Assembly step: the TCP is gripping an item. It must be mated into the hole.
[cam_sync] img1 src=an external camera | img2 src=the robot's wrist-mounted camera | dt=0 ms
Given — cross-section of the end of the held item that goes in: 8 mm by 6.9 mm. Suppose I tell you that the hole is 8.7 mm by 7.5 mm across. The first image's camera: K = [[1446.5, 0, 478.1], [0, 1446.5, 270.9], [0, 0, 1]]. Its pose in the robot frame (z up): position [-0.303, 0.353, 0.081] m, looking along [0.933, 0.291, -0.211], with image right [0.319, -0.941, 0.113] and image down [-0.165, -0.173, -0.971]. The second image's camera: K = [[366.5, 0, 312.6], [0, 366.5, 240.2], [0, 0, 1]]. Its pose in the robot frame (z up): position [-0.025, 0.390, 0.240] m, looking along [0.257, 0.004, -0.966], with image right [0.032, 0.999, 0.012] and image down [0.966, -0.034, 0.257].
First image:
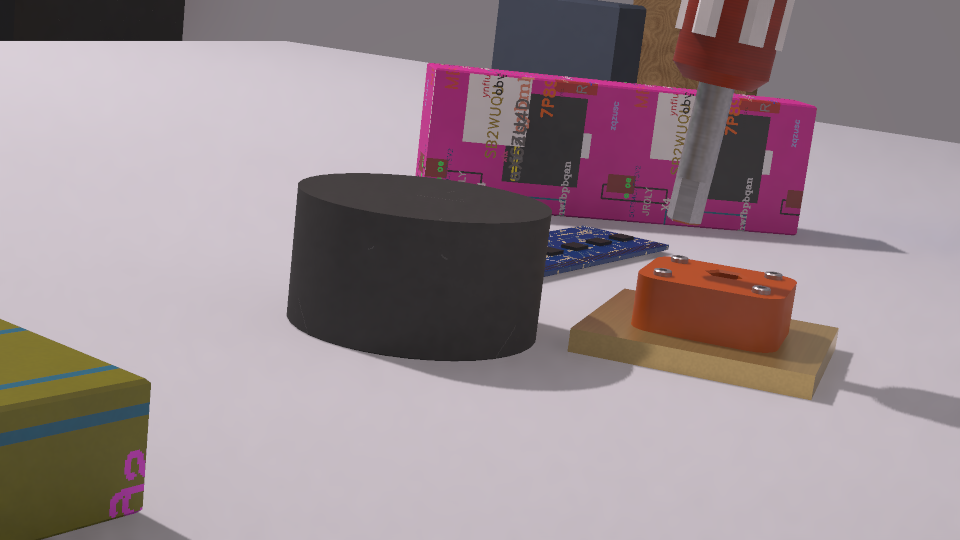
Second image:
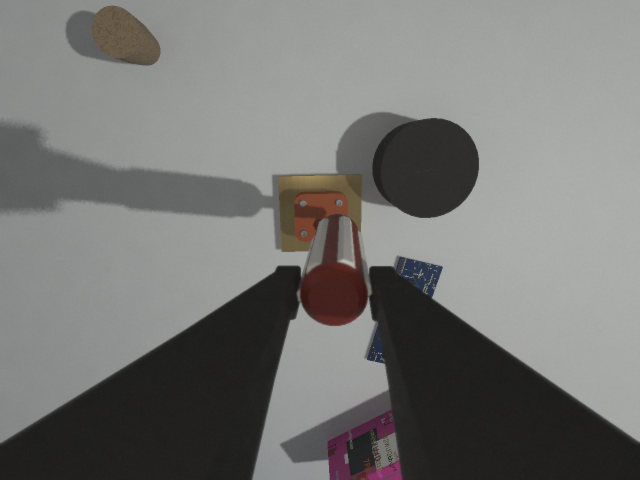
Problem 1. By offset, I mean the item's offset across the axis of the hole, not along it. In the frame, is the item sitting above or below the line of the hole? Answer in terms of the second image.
Above

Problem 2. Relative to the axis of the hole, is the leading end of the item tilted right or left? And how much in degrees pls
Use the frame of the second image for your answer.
Right, 5°

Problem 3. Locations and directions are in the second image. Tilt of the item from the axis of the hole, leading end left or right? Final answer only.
Right

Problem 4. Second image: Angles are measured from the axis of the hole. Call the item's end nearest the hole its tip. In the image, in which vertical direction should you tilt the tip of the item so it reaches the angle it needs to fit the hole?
Down
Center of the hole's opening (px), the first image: [726, 274]
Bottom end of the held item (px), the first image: [683, 221]
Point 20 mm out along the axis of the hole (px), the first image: [739, 188]
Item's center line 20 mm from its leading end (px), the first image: [704, 135]
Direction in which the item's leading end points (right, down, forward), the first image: [-0.21, 0.96, 0.21]
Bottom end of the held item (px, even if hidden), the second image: [338, 219]
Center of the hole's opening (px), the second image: [319, 224]
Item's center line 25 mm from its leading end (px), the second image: [337, 230]
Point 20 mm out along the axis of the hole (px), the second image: [320, 232]
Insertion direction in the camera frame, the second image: [-0.01, -0.26, 0.97]
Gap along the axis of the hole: 11 mm
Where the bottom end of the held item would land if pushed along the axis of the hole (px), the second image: [336, 215]
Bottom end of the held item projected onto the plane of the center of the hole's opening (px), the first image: [676, 270]

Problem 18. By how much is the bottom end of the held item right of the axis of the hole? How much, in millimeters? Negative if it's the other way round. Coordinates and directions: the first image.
-11
